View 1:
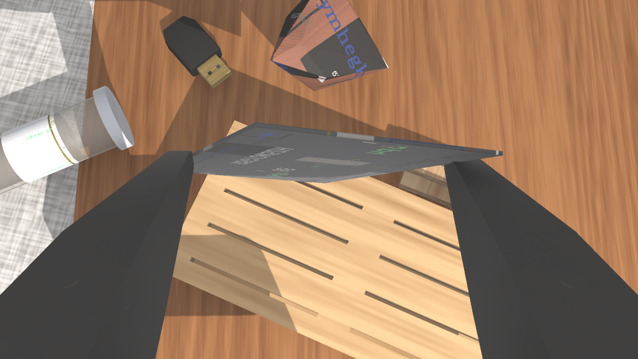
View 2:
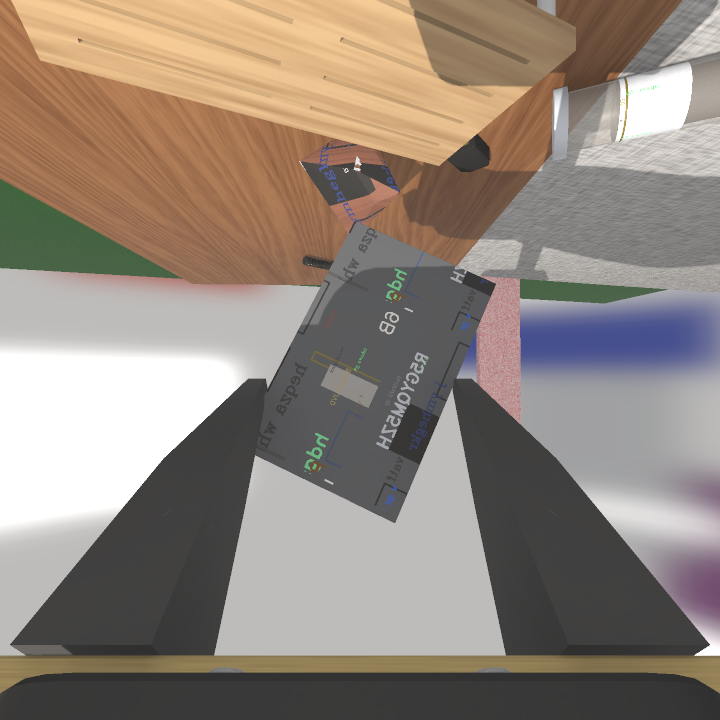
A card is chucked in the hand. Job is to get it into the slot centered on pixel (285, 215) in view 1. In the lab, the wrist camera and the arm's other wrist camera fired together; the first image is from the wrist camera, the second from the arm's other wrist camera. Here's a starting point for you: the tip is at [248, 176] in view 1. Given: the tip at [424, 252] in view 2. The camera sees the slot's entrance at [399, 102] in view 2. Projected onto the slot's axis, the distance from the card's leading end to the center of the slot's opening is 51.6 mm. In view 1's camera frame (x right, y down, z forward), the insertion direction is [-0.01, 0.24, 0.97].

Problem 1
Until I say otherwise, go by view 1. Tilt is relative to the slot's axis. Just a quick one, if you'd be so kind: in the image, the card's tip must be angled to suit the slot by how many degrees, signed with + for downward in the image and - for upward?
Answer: +8°
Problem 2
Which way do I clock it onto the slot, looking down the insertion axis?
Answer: Clockwise
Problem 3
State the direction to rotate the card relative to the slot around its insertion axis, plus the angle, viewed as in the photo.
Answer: clockwise, 23°
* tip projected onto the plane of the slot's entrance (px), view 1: [262, 207]
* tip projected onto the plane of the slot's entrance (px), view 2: [425, 109]
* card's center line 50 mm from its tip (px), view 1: [312, 160]
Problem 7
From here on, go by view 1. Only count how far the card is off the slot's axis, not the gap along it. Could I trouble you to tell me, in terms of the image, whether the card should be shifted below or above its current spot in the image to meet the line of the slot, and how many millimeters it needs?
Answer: Below, 3 mm
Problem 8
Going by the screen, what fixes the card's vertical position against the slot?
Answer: Bring it lower
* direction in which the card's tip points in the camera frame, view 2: [0.42, -0.89, 0.19]
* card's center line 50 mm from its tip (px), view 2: [364, 380]
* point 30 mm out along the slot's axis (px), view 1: [281, 200]
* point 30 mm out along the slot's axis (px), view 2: [398, 186]
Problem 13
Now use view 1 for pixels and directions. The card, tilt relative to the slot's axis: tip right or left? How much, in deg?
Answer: left, 25 deg
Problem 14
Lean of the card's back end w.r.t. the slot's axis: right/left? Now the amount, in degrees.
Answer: right, 25 deg
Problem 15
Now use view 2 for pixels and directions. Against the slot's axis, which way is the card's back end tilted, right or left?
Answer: left
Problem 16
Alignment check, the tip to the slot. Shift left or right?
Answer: left
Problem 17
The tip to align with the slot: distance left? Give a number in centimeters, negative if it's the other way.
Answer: +0.9
